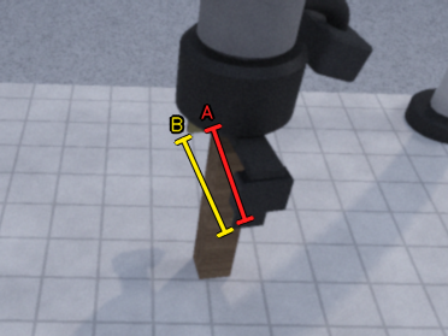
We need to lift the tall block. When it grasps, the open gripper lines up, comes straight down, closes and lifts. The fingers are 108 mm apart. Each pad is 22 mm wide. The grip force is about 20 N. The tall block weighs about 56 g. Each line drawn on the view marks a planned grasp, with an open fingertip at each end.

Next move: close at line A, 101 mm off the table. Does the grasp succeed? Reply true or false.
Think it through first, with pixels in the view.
Open fingertips: (213, 128) and (245, 220)
Way in: clear.
The fingers overlap it by 27 mm from their tips.
Width at the pads: 26 mm
Once gripped, the pads press on it head-on.
Weight: about 56 g
Center of mass: (221, 211), 0 mm horizontally from the middle of where it's gripped
The pads can hold that.
Answer: true
